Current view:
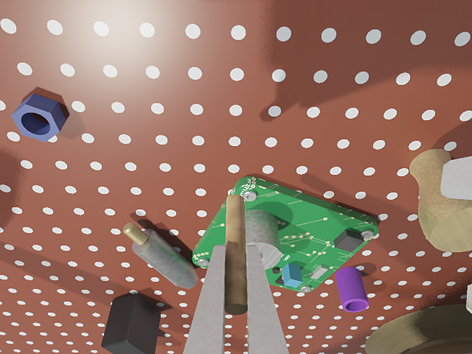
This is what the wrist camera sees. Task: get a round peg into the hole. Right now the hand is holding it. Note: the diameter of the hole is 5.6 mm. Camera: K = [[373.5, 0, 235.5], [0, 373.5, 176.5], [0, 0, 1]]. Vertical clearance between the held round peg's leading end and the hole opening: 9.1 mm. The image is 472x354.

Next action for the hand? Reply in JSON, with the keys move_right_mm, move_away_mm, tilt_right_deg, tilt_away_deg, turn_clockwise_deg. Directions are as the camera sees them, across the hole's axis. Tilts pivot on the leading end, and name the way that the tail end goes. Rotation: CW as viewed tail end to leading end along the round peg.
{"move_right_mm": 6.5, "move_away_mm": 41.9, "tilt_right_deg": 0, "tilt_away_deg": 0, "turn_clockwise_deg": 0}
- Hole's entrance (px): (256, 257)
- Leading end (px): (235, 200)
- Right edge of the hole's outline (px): (263, 257)
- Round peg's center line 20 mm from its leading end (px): (235, 256)
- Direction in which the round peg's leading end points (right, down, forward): [-0.01, -0.68, 0.73]
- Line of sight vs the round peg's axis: 46°
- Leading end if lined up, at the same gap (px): (257, 277)
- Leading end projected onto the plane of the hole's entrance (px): (235, 179)
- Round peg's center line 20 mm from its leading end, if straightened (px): (235, 256)
